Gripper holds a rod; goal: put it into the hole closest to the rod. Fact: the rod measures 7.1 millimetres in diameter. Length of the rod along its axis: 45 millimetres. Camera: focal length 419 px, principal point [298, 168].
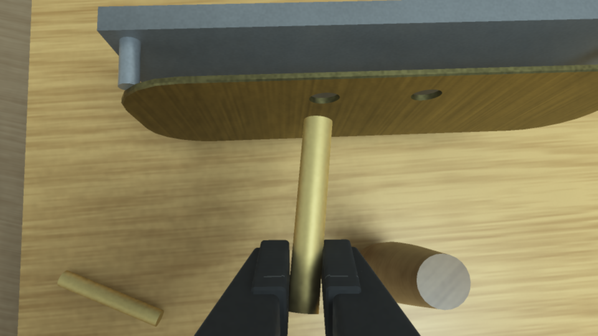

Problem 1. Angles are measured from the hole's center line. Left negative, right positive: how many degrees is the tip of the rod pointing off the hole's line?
7°
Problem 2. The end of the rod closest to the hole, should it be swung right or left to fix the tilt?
It should be swung left.
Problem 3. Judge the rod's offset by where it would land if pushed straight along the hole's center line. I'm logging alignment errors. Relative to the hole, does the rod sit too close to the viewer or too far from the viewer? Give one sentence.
It sits too close to the viewer.
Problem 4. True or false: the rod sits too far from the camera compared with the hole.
False
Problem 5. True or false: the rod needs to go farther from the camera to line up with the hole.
True
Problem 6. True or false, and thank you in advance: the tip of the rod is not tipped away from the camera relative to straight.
False
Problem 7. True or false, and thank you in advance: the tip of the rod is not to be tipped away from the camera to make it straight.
True
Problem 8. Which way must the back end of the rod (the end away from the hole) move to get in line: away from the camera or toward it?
Away from the camera
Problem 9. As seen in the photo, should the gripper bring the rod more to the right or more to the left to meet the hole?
It should bring it more to the right.
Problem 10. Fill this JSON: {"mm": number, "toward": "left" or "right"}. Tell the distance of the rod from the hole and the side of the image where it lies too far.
{"mm": 2.0, "toward": "left"}
